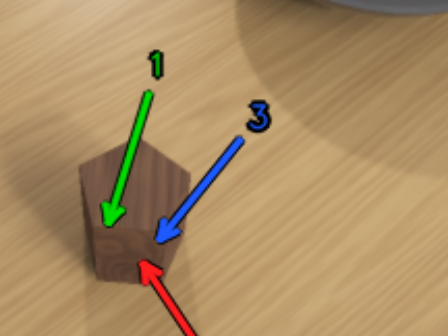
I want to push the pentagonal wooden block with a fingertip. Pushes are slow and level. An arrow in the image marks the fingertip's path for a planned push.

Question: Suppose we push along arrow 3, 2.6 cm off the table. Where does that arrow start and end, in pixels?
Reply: From [240, 140] to [160, 239]

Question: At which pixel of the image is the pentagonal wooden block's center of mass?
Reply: [132, 216]

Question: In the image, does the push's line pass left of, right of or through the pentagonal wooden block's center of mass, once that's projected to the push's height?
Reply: Right of it

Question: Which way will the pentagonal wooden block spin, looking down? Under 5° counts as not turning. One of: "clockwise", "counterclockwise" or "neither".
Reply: clockwise
